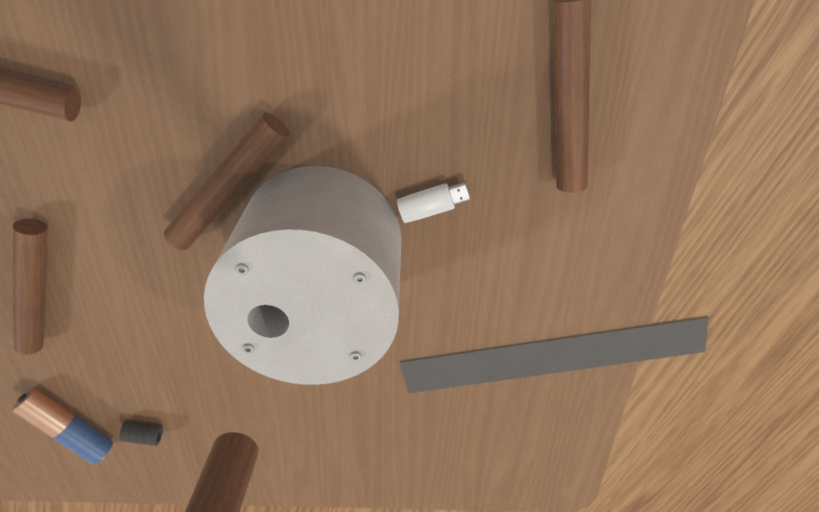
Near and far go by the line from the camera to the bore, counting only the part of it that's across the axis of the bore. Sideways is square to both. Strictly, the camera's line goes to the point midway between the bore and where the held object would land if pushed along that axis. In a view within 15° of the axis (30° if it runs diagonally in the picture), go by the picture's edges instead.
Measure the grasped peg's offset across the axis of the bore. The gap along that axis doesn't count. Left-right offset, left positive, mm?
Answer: -3.0 mm

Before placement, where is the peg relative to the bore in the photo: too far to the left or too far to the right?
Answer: It's too far to the right.

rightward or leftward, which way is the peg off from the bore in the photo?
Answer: rightward

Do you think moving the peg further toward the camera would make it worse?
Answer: Yes

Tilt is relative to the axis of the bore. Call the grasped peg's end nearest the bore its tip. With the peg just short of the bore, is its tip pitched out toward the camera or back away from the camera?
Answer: Back away from the camera

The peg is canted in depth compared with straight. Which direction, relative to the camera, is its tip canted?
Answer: Away from the camera
